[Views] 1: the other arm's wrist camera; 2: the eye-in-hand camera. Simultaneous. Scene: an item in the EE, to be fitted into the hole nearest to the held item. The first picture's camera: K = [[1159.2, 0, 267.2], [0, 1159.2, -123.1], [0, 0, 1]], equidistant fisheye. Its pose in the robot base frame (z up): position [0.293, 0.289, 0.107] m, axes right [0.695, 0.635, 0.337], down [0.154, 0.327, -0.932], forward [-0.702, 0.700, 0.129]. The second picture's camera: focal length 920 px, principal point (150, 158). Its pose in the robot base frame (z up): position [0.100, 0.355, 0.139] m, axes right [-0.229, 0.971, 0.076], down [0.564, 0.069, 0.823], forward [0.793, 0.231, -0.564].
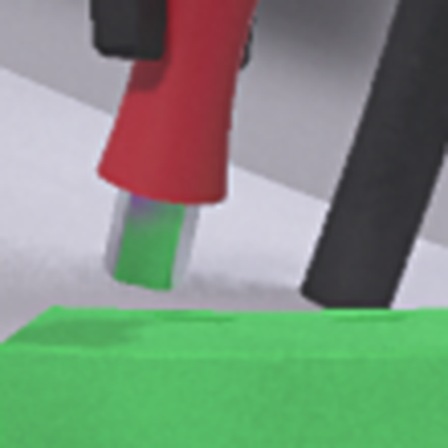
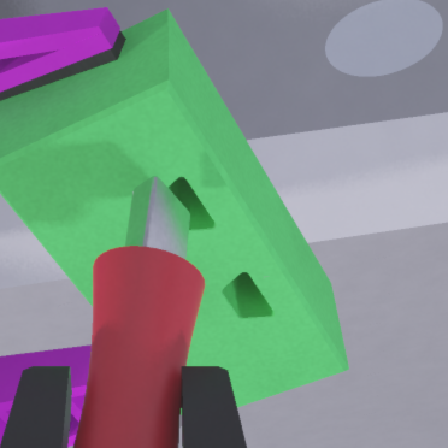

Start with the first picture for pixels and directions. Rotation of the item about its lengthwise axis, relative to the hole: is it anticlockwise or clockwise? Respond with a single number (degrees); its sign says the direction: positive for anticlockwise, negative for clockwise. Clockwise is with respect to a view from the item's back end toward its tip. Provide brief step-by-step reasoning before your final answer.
Across its tip, its midline runs from (103, 271) to (179, 288)
Matched to the hole, that would run from (103, 271) to (179, 288)
So it's rolled about 0°
Answer: 0

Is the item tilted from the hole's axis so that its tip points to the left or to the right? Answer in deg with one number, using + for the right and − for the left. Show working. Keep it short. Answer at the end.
Tip at (141, 280)
30 mm back along its center line: (192, 34)
If it were straight, that would be at (143, 26)
The difference has a component of 49.8 px to the right
At about 8.69 px/mm, that's 49.8 / 8.69 = 5.7 mm
Its back end leans asin(5.7 / 30) = 11° that way, so its tip points to the left
Answer: -11

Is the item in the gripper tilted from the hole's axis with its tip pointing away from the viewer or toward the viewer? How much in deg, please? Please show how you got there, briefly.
If it were straight, the item would be seen about 83° from end-on
It's seen about 69° from end-on
Its back end leans 83 - 69 = 14° toward the viewer, so its tip points away from the viewer
Answer: away, 14°
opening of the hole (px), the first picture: (197, 318)
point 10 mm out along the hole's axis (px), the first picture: (197, 235)
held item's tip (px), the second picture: (159, 198)
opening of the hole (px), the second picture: (184, 208)
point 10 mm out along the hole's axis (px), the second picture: (185, 256)
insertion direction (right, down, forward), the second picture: [0.01, -0.59, 0.81]
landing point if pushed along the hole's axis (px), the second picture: (159, 177)
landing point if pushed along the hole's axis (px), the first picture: (141, 318)

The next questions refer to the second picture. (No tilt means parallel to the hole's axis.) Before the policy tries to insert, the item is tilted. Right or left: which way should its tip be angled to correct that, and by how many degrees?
Left, 6 degrees

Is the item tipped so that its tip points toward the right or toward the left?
Its tip points toward the right.

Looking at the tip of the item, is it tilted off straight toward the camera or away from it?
Toward

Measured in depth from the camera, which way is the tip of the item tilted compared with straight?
Toward the camera
